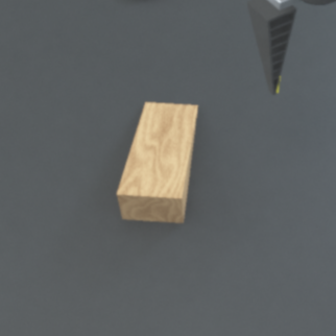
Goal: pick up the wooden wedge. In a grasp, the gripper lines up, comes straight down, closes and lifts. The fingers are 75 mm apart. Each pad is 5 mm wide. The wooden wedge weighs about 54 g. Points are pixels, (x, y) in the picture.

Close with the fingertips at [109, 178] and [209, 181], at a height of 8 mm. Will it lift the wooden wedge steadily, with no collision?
Yes.
